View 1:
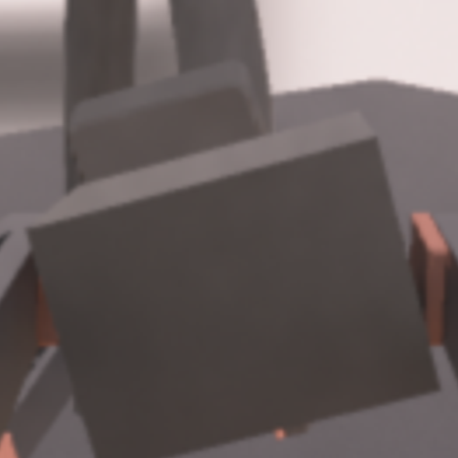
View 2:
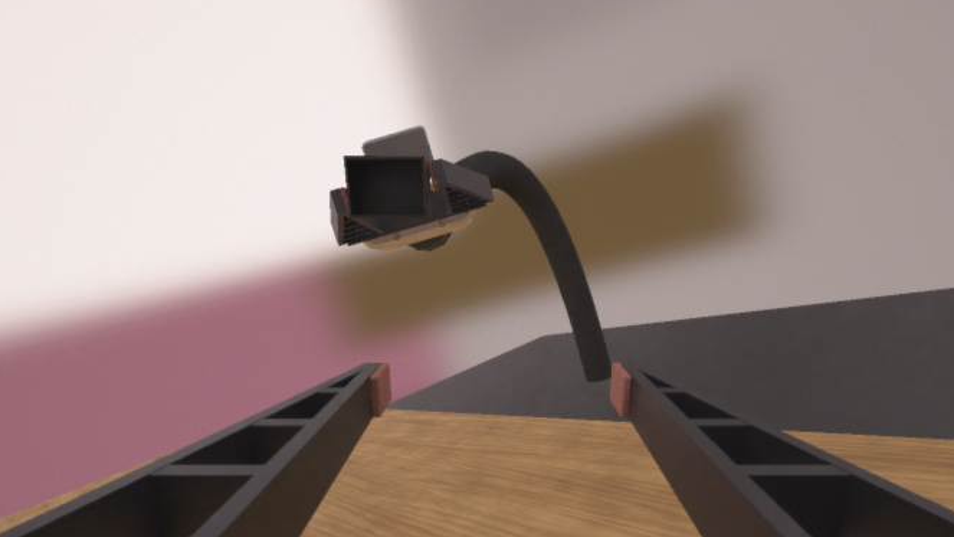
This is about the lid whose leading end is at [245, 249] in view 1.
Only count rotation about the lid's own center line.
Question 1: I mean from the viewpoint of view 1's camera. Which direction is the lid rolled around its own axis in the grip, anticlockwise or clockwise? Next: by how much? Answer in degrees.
15° anticlockwise

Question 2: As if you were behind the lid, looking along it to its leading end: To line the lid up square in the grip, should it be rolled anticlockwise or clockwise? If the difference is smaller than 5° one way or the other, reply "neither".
Clockwise

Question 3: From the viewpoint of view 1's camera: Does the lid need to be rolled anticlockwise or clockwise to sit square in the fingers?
Clockwise

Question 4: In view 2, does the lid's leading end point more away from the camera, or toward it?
Toward

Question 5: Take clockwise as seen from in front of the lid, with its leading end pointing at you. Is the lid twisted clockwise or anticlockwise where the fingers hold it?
Clockwise
